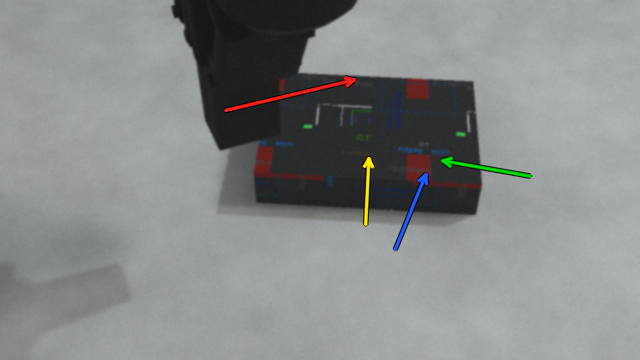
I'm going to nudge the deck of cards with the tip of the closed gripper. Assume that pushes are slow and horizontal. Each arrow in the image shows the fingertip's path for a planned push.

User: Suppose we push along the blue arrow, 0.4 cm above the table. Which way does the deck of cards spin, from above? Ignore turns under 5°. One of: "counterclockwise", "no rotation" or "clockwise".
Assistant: counterclockwise

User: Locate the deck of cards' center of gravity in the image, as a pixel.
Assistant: [368, 139]
